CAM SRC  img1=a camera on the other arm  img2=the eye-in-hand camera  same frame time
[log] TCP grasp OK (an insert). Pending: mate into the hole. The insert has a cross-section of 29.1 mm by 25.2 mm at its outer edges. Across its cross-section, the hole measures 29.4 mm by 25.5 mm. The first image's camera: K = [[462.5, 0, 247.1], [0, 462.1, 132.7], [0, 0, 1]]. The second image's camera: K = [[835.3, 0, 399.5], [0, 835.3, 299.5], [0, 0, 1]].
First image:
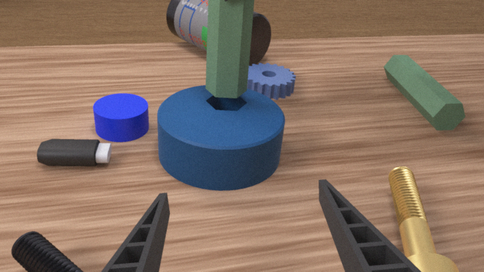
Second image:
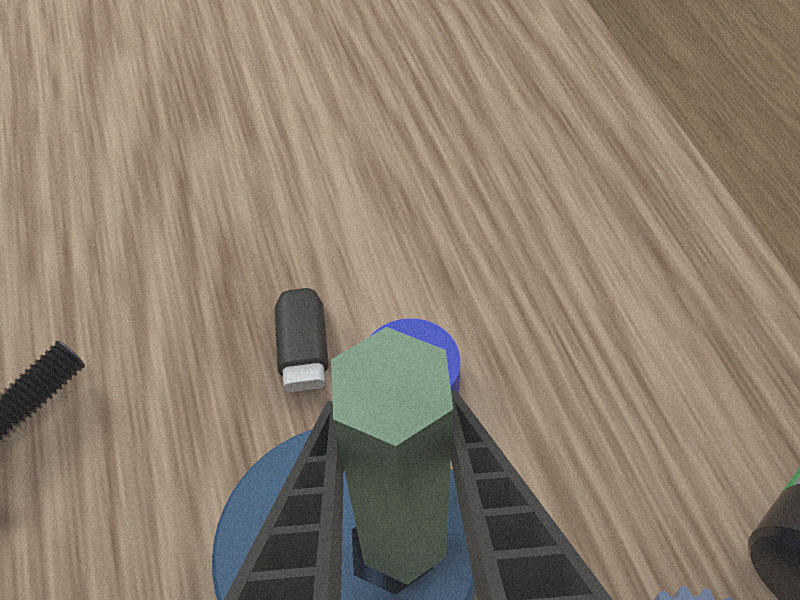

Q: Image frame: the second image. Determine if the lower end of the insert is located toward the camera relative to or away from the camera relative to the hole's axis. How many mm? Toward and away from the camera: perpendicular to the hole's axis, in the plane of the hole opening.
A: 0 mm
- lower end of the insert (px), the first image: (226, 89)
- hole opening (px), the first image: (226, 101)
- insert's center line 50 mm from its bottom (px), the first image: (230, 20)
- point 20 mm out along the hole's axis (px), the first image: (228, 75)
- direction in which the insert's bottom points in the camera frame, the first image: [-0.08, 0.85, 0.52]
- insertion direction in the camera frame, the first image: [-0.08, 0.84, 0.53]
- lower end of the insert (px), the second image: (403, 537)
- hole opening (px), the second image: (392, 548)
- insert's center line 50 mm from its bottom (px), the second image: (398, 473)
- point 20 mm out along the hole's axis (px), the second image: (388, 526)
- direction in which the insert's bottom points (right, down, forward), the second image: [0.03, 0.57, 0.82]
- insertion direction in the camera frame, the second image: [0.04, 0.57, 0.82]
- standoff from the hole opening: 8 mm
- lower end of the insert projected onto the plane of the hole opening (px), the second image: (404, 545)
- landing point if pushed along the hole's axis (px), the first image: (225, 99)

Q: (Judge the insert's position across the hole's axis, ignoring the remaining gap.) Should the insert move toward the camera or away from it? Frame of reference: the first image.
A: toward
